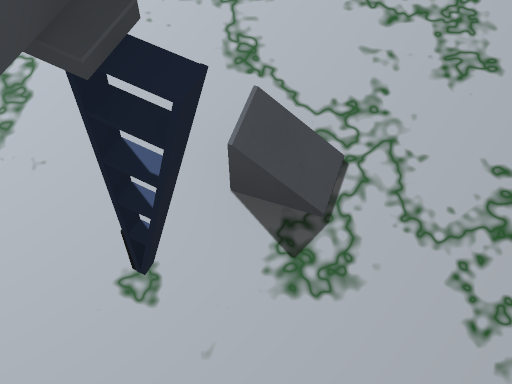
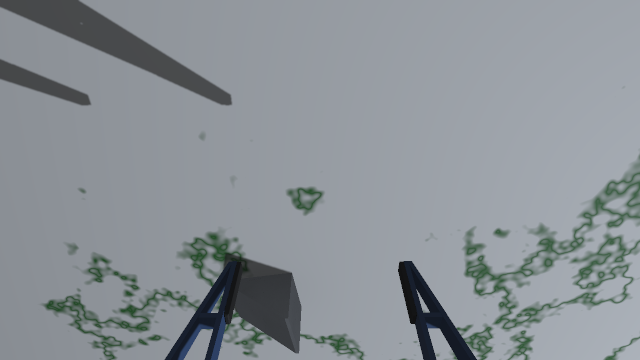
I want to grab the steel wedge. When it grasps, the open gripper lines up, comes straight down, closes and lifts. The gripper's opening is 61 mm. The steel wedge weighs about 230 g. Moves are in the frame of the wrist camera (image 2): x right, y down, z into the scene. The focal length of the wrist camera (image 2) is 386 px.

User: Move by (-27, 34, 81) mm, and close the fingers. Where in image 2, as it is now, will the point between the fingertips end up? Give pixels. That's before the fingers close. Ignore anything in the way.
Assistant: (275, 292)

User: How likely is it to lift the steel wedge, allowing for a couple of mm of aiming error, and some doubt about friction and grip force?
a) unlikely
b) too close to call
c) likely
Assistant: a
